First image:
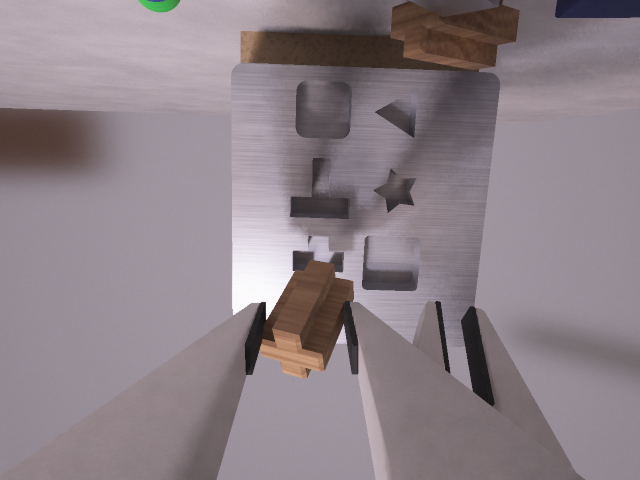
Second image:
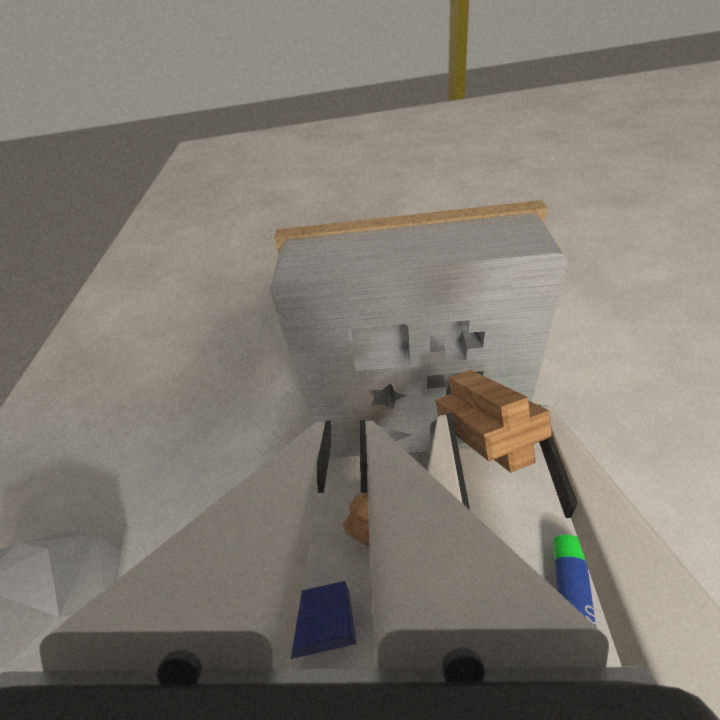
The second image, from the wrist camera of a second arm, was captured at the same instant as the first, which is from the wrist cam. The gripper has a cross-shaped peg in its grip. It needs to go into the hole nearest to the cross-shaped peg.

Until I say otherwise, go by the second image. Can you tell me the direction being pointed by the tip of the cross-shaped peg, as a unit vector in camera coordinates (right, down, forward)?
[-0.28, -0.23, 0.93]

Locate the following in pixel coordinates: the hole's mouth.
(456, 341)

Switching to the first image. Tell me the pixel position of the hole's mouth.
(318, 261)

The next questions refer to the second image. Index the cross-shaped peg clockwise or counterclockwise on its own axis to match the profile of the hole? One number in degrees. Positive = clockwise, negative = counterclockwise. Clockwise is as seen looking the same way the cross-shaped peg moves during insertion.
2

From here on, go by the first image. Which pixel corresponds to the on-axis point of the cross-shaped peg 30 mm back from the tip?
(295, 342)

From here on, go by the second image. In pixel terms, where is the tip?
(462, 400)

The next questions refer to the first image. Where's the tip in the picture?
(325, 281)

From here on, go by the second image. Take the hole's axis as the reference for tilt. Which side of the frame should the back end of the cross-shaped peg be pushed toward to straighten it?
Left

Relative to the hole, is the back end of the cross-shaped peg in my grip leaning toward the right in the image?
Yes

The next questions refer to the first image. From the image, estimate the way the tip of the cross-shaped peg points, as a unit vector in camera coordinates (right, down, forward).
[0.34, -0.62, 0.71]

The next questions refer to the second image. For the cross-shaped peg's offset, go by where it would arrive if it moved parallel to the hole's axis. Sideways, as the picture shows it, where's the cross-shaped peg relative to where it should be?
Too far left

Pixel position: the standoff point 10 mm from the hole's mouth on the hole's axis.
(460, 358)

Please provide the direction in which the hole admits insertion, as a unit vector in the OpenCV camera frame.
[0.00, -0.70, 0.71]

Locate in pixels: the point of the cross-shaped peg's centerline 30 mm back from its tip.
(509, 429)

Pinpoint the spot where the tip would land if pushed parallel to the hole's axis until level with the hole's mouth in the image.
(450, 343)

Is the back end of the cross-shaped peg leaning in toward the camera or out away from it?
toward

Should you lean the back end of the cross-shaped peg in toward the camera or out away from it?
away

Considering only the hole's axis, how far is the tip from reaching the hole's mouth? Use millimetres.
32.2 mm

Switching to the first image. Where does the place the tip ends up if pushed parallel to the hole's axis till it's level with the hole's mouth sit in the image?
(324, 260)

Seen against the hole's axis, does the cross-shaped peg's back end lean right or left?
Left
